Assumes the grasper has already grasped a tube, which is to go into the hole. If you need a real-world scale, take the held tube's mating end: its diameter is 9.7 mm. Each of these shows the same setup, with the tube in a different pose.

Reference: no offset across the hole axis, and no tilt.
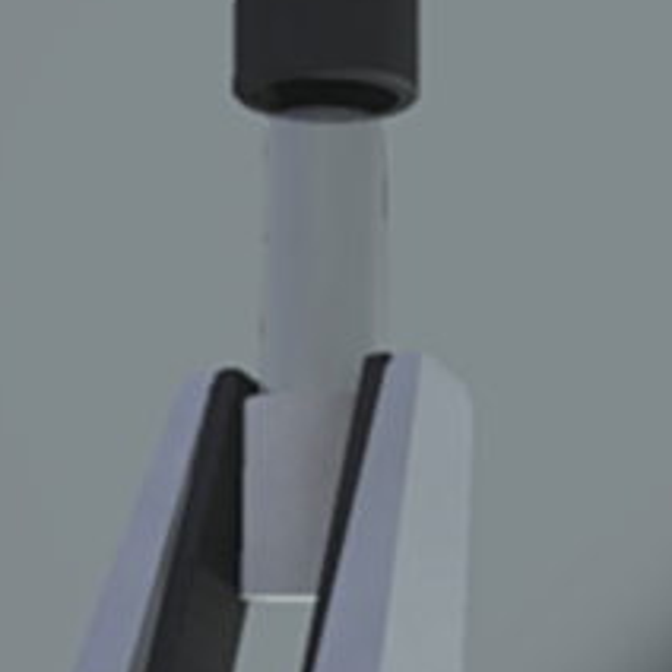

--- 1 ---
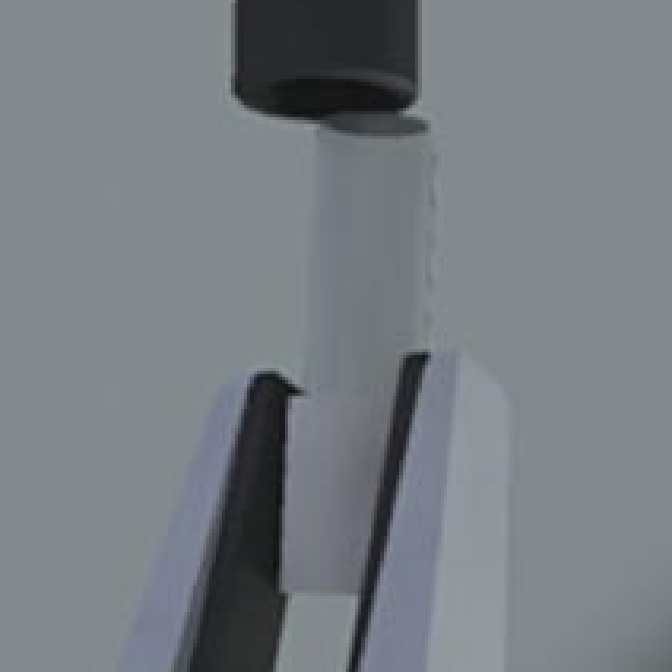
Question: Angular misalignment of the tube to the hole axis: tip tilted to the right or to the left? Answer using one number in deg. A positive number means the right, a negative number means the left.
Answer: 2
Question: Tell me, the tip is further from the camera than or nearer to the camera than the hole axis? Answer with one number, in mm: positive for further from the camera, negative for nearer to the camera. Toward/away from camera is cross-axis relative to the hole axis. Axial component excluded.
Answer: 1.8
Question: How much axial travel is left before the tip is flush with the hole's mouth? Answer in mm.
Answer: 1.6 mm

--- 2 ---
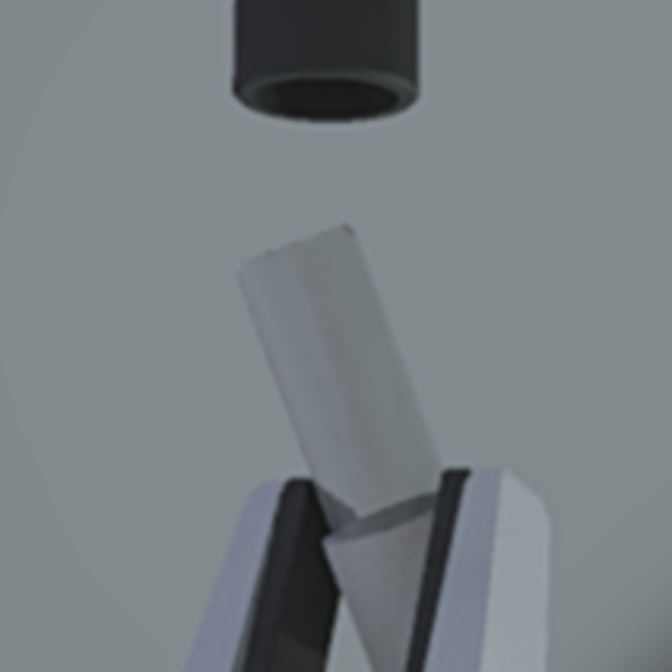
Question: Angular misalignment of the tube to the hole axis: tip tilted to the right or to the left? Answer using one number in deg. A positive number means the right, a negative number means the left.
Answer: -21
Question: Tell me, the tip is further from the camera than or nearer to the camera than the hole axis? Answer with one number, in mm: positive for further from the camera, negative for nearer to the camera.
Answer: -3.5
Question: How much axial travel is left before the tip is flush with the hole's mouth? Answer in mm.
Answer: 12.5 mm

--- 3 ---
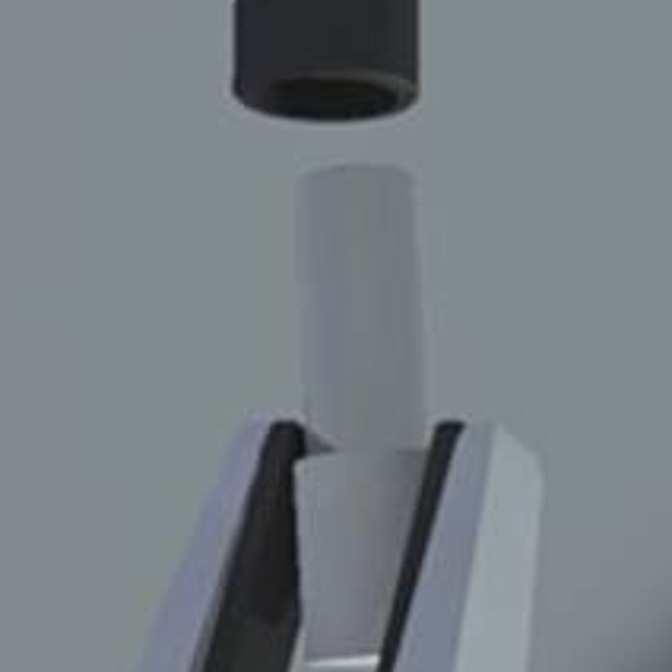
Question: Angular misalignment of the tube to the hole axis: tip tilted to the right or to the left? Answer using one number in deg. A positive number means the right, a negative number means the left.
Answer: -4
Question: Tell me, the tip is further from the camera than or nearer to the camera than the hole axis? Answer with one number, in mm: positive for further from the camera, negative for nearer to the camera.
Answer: 0.1
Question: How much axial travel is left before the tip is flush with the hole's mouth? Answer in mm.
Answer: 6.6 mm

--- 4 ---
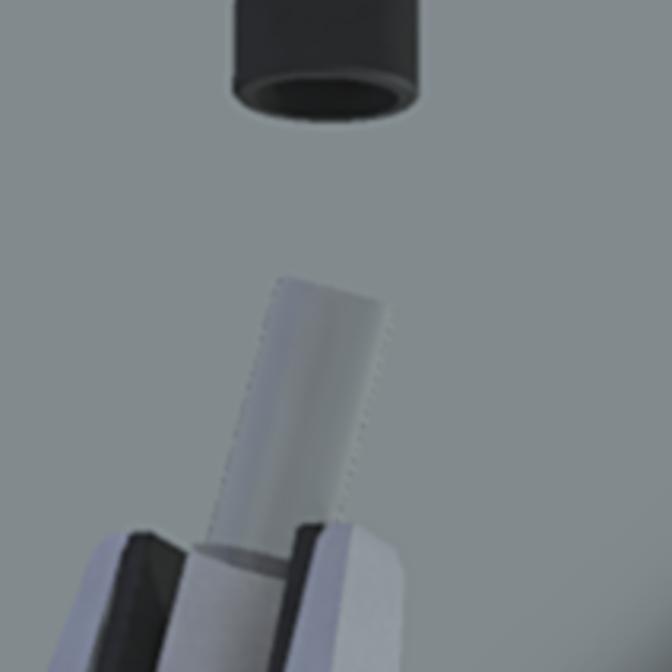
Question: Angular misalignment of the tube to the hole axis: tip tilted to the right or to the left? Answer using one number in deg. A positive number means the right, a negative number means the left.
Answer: 14
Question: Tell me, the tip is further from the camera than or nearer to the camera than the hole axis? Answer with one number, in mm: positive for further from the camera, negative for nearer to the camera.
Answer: 1.4
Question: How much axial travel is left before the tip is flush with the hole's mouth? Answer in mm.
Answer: 15.0 mm

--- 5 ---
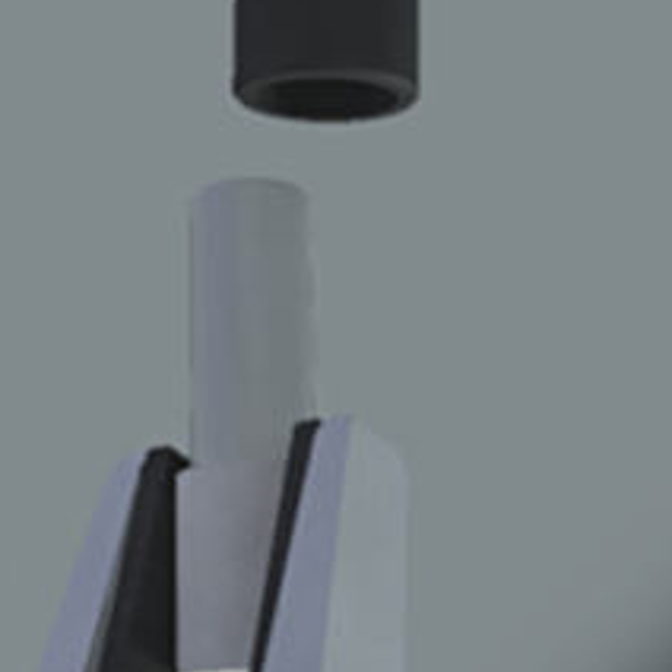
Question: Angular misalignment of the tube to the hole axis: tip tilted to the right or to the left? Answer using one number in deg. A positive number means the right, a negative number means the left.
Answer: -2
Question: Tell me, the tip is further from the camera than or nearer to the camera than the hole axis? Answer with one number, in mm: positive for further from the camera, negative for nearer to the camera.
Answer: 1.0
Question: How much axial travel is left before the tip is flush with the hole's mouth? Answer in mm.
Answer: 7.7 mm

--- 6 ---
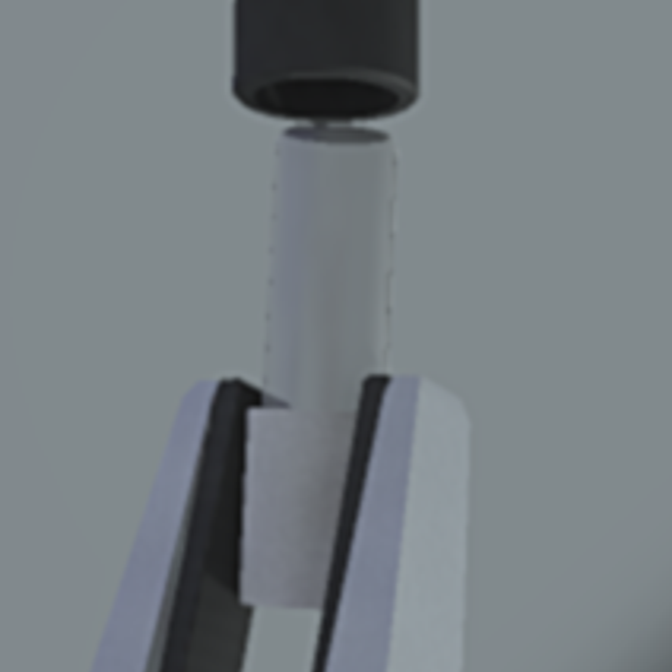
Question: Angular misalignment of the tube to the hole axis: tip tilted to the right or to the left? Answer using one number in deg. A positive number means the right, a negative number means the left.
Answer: 2
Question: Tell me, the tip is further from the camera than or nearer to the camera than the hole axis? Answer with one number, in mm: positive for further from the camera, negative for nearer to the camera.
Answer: 1.8
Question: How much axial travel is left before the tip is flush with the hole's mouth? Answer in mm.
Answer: 2.4 mm

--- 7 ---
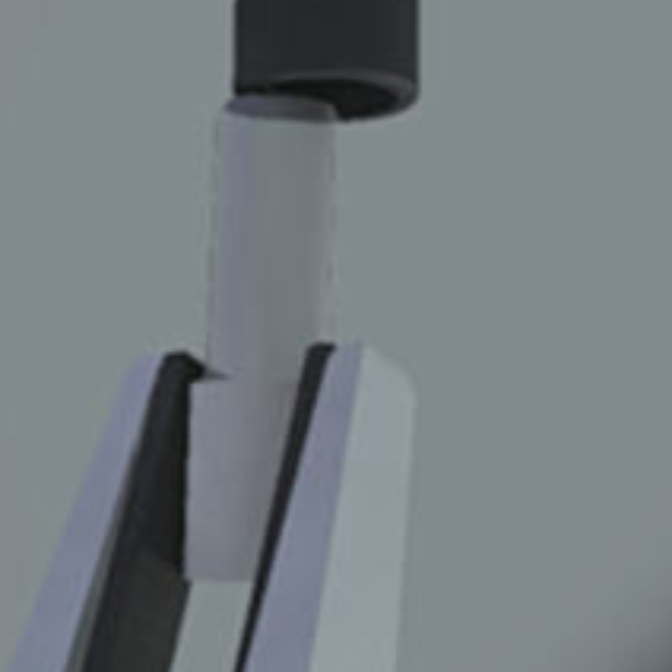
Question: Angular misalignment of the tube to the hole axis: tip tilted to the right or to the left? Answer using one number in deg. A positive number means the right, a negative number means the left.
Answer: 1
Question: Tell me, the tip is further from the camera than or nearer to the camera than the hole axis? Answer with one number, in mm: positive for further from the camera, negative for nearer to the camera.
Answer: 0.7
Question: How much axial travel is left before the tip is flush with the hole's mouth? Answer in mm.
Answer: 0.6 mm
